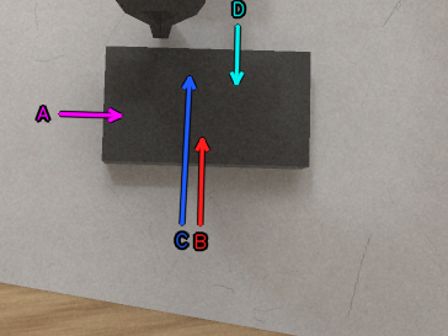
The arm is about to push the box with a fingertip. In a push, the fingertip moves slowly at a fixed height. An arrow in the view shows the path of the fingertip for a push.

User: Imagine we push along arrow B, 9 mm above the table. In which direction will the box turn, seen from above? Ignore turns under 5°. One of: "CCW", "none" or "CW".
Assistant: none
